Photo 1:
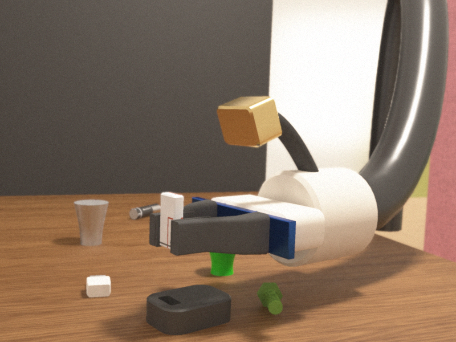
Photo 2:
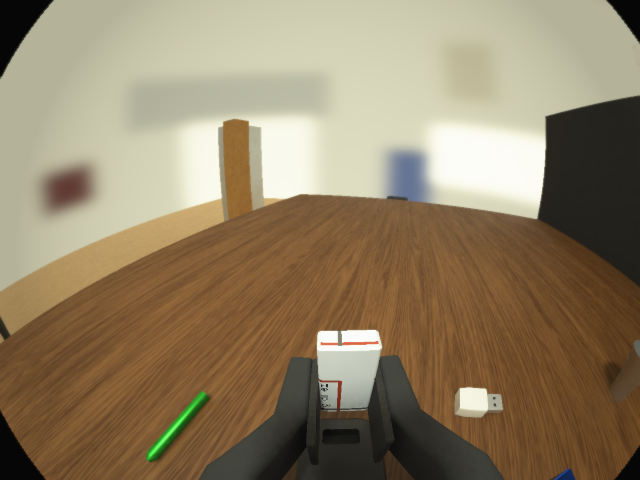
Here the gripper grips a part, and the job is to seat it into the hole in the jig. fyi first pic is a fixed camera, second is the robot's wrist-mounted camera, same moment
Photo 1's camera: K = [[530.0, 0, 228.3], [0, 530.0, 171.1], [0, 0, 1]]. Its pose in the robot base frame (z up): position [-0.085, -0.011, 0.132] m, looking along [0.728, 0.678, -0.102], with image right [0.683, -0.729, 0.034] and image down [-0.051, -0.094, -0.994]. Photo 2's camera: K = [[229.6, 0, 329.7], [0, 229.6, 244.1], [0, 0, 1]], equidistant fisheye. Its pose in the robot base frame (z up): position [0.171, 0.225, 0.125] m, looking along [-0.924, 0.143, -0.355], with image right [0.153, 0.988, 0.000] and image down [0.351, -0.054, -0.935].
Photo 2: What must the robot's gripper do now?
It's lined up and straight, so guide it straight in.

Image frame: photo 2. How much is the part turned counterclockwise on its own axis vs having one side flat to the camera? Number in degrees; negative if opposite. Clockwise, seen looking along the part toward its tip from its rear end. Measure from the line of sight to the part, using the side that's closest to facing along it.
6
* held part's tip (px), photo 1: [170, 247]
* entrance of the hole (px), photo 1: [169, 300]
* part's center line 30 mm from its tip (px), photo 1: [171, 200]
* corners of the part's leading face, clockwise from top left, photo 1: [161, 245], [168, 244], [180, 249], [173, 250]
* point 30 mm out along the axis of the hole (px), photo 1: [170, 254]
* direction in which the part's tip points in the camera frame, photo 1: [-0.03, 0.99, 0.10]
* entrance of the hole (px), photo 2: [341, 436]
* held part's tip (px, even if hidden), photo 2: [343, 403]
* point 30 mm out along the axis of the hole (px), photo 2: [343, 408]
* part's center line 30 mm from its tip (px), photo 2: [348, 348]
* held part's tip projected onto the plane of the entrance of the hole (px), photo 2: [340, 436]
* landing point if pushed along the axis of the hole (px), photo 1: [169, 300]
